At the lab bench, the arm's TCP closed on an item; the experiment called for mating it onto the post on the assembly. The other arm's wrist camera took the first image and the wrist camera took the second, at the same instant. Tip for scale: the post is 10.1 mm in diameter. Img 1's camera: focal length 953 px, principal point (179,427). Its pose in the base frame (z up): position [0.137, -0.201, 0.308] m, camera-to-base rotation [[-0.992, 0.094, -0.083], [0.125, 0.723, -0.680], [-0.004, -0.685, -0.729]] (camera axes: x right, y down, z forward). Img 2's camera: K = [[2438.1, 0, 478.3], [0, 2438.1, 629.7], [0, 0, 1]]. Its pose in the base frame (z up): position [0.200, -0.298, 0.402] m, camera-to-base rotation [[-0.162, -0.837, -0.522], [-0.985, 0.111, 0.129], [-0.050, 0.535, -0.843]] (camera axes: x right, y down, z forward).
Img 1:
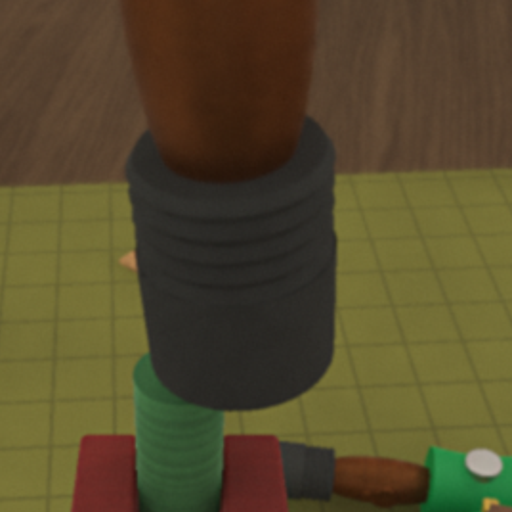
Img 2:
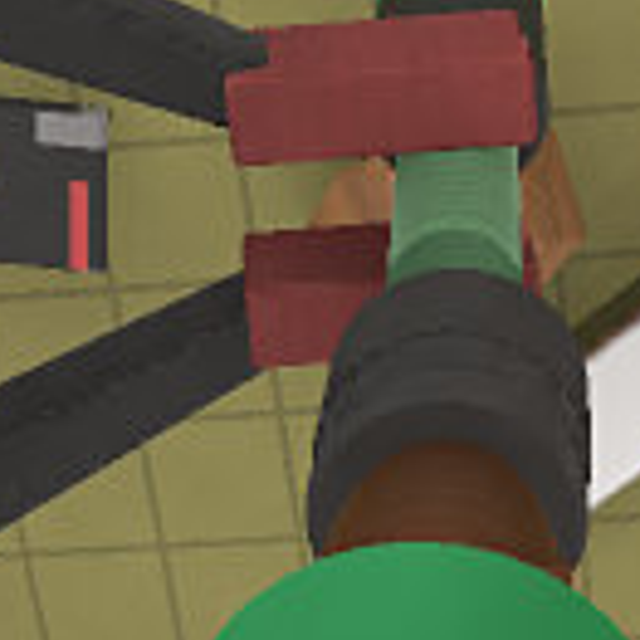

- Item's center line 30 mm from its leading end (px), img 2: (442,566)
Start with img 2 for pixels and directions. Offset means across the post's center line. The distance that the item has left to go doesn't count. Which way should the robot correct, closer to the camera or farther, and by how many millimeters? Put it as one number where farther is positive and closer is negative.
-6.6 mm
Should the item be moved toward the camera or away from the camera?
toward the camera
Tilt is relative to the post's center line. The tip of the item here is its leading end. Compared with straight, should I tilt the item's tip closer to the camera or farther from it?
Closer to the camera.
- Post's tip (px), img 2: (454,291)
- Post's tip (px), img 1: (179,373)
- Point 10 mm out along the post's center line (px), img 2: (453,351)
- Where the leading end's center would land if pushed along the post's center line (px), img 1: (240,373)
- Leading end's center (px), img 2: (458,392)
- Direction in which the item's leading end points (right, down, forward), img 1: [0.10, 0.70, 0.71]
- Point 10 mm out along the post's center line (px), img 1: (179,298)
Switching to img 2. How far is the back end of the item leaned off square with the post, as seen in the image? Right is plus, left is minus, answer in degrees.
-2°
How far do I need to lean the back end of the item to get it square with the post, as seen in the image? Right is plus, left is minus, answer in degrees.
2°
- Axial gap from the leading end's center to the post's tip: 3.4 mm
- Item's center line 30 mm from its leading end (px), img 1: (224,75)
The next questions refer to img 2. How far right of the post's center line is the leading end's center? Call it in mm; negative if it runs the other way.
0.4
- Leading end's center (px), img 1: (241,349)
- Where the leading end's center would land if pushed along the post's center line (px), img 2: (458,371)
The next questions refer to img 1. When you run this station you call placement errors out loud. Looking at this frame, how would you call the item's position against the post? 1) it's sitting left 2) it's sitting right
2
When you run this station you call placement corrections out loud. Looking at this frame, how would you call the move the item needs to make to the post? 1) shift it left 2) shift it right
1
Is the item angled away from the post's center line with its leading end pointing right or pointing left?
Right
